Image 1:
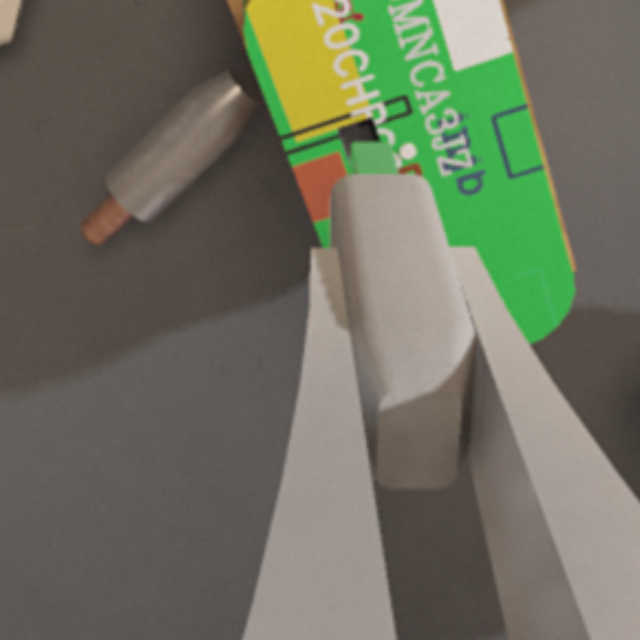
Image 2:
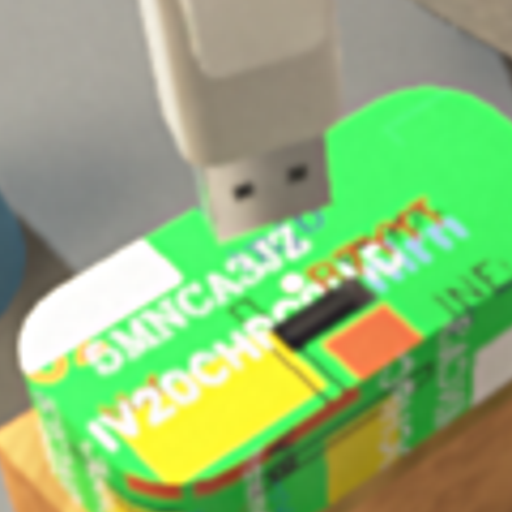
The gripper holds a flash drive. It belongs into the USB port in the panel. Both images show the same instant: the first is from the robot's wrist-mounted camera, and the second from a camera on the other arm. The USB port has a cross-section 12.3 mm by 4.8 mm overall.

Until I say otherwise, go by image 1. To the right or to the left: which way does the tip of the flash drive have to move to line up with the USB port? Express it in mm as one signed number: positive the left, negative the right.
-0.6
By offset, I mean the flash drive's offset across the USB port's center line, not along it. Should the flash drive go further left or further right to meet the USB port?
right
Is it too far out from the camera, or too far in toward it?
Too far in toward the camera, 6.0 mm.
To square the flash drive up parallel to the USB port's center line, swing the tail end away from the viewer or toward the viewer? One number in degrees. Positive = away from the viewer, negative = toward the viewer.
3.2
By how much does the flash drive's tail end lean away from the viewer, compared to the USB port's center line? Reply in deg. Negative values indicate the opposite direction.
-3.2
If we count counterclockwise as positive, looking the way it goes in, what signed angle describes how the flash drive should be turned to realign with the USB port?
19.3°
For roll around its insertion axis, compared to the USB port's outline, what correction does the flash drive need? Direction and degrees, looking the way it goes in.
Counterclockwise 19.3°
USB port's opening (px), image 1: [368, 163]
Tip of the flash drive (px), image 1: [369, 190]
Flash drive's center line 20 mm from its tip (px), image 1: [385, 274]
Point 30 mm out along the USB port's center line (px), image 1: [395, 286]
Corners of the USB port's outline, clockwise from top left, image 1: [336, 128], [372, 116], [400, 197], [365, 208]
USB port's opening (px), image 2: [323, 313]
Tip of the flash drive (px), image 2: [268, 210]
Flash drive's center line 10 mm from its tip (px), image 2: [257, 131]
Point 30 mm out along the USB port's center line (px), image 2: [313, 87]
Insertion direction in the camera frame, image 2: [-0.01, 0.53, 0.85]
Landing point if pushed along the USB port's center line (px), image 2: [279, 341]
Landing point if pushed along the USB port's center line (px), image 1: [355, 123]
